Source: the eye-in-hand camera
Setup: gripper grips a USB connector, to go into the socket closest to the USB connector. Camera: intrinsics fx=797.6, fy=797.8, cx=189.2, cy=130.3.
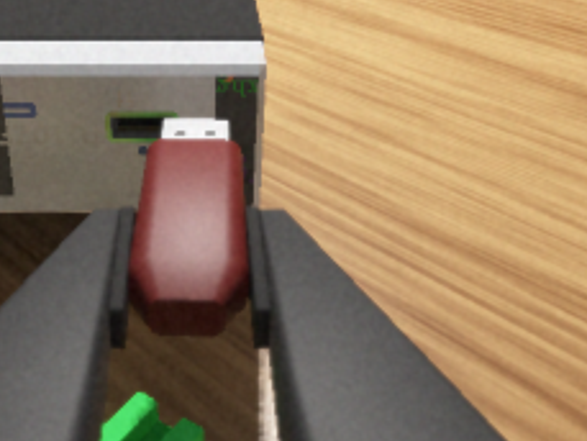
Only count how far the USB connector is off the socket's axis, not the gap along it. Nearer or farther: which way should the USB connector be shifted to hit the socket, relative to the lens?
Farther
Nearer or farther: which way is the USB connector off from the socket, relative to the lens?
Nearer
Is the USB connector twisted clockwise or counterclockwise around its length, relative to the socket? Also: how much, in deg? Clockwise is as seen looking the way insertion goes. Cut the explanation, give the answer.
0 degrees
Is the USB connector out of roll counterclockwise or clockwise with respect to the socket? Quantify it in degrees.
0 degrees
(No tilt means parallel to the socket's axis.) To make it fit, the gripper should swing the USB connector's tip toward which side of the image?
Left
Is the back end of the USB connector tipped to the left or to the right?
left
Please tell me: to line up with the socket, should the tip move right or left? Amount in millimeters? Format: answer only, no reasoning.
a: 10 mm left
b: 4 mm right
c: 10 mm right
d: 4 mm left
a
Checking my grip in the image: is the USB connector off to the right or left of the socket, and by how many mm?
Right, 10 mm
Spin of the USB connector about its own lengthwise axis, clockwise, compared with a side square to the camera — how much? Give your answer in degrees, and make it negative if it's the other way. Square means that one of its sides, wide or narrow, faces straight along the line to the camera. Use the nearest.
-2
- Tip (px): [196, 129]
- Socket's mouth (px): [142, 127]
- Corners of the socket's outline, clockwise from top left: [110, 116], [173, 116], [173, 137], [111, 137]
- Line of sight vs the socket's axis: 28 degrees
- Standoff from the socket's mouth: 8 mm
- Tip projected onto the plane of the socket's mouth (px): [195, 109]
